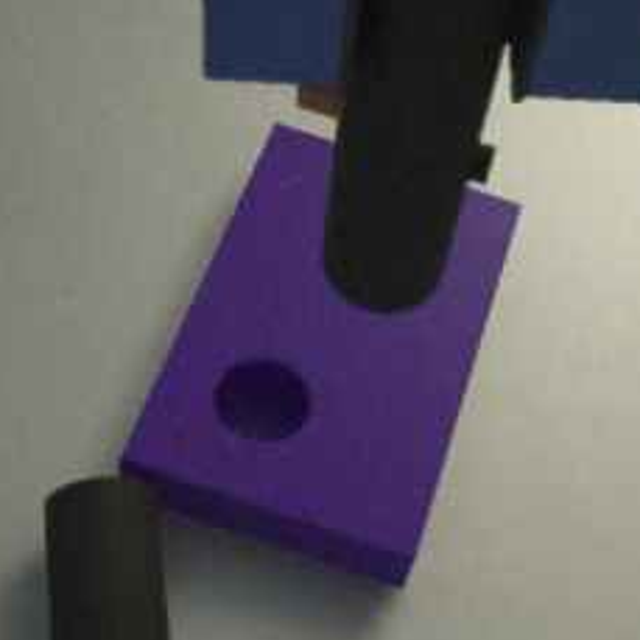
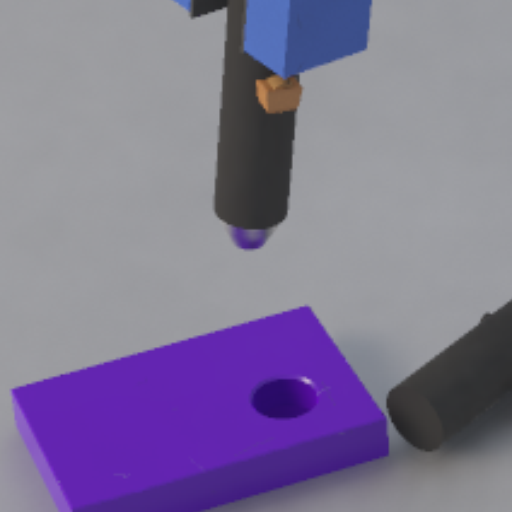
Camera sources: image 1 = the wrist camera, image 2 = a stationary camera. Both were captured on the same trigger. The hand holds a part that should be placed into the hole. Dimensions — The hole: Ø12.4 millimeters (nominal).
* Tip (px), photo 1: (377, 288)
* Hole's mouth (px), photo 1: (262, 398)
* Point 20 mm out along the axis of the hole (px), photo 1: (279, 315)
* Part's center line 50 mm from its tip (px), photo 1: (431, 13)
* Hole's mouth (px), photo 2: (284, 396)
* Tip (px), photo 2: (248, 240)
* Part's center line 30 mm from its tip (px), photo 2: (258, 104)
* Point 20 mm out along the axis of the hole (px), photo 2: (277, 311)
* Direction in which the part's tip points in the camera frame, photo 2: [-0.05, 0.87, 0.49]
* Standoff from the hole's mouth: 30.1 mm
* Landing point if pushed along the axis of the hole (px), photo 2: (259, 367)
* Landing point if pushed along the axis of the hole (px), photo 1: (339, 417)

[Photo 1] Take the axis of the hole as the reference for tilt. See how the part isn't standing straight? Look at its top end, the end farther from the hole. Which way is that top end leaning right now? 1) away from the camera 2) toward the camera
2

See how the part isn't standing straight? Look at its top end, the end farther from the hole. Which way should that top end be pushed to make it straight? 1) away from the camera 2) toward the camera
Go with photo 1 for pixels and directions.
1

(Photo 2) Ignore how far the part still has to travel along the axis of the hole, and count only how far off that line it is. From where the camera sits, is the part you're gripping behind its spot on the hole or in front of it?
Behind

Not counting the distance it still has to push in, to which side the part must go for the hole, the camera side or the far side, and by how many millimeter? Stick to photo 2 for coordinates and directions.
To the camera side, 9.6 mm.
